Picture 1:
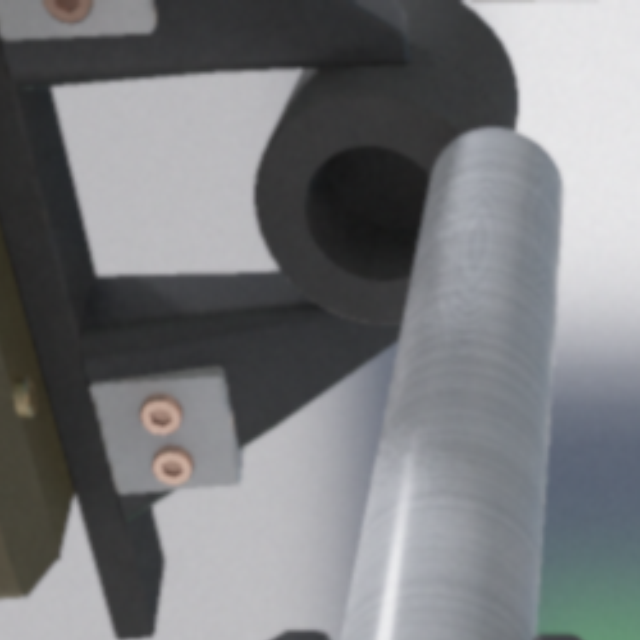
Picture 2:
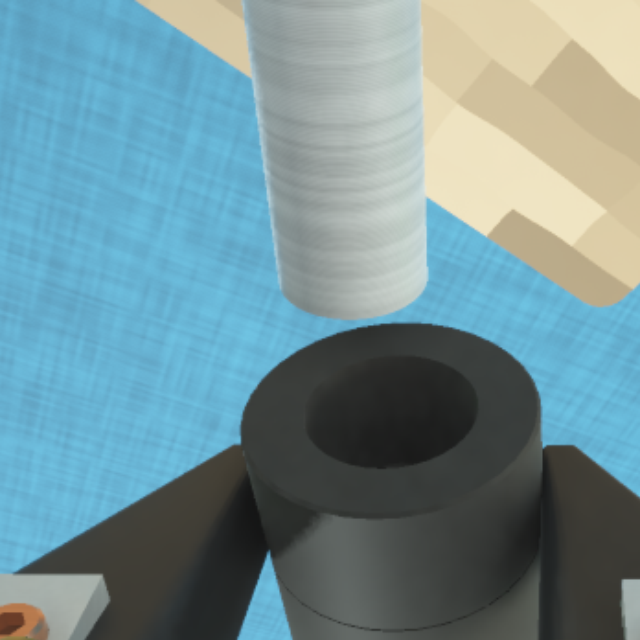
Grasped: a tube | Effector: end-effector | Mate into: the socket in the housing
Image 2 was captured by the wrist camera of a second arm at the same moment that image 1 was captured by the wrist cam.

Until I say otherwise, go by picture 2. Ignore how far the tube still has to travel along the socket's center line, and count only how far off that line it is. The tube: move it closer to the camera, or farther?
Closer

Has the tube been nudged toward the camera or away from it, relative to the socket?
Away from it

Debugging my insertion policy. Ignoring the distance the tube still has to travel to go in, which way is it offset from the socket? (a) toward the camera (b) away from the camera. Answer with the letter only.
b

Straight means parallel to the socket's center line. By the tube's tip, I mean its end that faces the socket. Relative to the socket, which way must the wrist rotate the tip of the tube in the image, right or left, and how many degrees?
Right, 3 degrees

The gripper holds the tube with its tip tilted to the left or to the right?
The tip is tilted to the left.

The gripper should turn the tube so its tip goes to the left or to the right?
So the tip goes to the right.

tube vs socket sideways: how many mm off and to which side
2.0 mm, left

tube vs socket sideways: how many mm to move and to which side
2.0 mm, right
